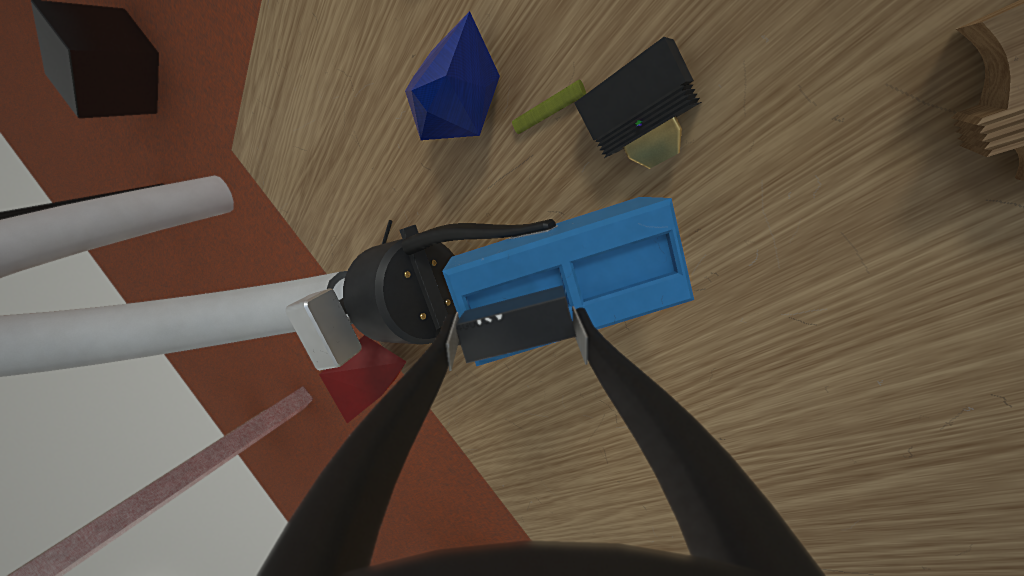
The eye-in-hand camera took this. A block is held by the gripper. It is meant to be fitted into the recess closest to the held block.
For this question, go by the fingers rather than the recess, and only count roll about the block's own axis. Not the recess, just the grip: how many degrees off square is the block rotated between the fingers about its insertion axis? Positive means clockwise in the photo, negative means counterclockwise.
-12.8°
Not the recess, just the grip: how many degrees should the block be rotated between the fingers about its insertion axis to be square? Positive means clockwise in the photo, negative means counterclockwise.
12.8°
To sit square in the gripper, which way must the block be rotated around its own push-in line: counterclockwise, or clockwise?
It must be rotated clockwise, by 12.8 degrees.
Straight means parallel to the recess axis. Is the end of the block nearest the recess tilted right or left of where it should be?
right
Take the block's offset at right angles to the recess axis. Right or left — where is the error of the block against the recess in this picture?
Left
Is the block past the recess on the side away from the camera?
No
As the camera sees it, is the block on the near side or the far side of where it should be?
the near side
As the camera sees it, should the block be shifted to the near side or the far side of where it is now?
the far side
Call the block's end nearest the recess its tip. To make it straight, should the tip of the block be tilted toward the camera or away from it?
The tip should be tilted 3.6° toward the camera.
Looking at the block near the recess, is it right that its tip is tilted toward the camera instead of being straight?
No
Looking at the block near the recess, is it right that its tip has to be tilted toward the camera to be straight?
Yes
